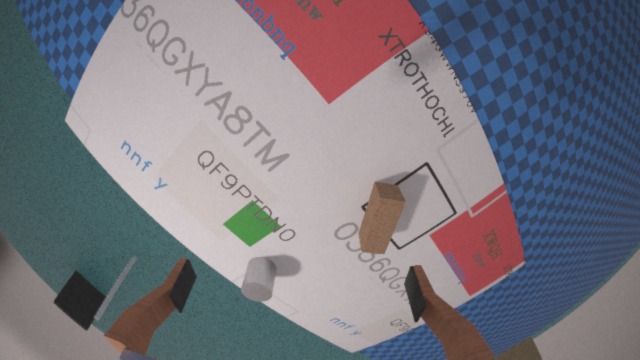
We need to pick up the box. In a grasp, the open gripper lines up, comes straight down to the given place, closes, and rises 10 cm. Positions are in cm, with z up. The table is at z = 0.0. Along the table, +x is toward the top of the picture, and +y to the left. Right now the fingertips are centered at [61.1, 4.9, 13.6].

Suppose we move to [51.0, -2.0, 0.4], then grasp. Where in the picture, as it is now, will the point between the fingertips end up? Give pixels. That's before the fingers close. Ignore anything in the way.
[373, 244]

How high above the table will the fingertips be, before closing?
0.4 cm

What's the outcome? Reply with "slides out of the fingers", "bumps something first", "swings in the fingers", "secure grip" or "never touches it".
never touches it

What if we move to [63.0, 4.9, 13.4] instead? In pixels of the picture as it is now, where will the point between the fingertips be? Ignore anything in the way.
[294, 244]

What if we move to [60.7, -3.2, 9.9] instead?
[433, 230]

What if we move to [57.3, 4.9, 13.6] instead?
[300, 318]

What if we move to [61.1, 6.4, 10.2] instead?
[275, 231]

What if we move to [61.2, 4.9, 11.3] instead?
[300, 242]

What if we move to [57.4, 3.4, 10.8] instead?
[327, 281]

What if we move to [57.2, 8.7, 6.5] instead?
[258, 239]

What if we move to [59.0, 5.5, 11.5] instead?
[290, 273]
